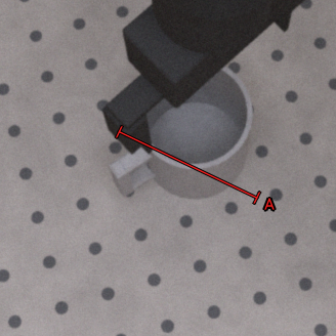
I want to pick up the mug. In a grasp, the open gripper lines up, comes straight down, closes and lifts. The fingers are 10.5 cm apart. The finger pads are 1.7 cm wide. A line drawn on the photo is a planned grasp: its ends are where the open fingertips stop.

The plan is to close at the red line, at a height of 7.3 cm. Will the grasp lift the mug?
Yes.
